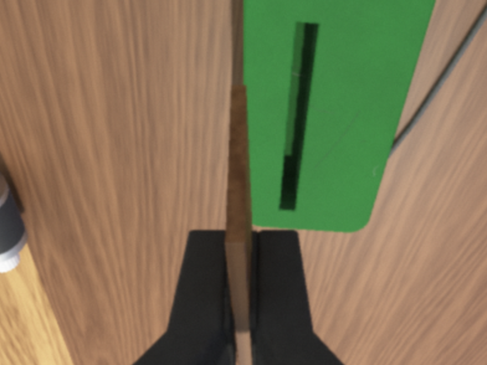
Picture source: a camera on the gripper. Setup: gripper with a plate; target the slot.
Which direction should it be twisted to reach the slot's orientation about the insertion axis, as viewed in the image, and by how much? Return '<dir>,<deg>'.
clockwise,3.0

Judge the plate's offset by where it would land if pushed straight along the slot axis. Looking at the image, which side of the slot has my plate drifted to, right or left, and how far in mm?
Left, 11 mm

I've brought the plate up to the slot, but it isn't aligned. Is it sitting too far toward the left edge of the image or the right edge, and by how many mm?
The left edge, 11 mm

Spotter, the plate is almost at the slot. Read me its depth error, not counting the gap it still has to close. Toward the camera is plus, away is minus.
+6 mm

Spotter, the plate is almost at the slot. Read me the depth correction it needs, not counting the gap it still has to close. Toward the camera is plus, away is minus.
-6 mm

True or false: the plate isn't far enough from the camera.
True

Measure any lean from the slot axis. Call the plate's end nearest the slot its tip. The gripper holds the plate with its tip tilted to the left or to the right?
The tip is tilted to the left.
